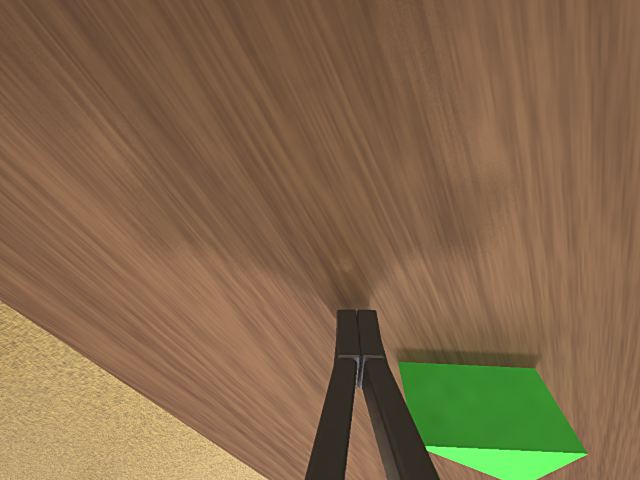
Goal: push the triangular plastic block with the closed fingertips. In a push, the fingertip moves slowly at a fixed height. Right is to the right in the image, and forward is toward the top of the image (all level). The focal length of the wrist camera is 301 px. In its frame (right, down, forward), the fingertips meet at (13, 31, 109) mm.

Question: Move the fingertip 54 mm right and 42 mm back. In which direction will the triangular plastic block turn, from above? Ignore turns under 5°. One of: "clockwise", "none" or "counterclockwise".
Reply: counterclockwise
